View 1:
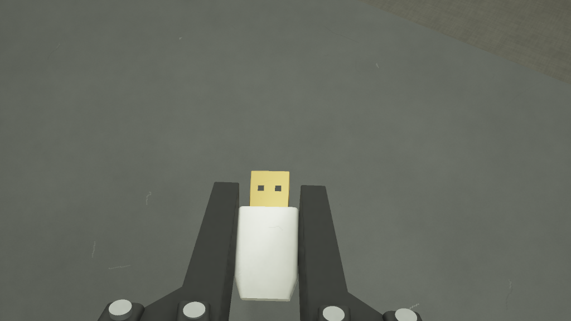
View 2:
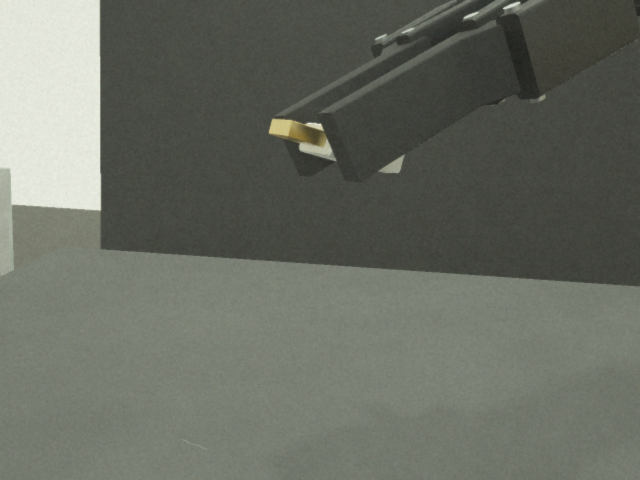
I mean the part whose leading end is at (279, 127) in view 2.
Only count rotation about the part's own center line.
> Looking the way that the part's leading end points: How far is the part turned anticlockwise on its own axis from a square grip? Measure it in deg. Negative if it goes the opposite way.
4

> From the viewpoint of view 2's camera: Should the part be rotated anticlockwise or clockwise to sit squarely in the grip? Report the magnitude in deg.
4° anticlockwise

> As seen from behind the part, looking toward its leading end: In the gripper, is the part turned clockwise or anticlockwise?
anticlockwise

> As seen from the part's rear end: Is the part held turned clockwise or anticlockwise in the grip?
anticlockwise
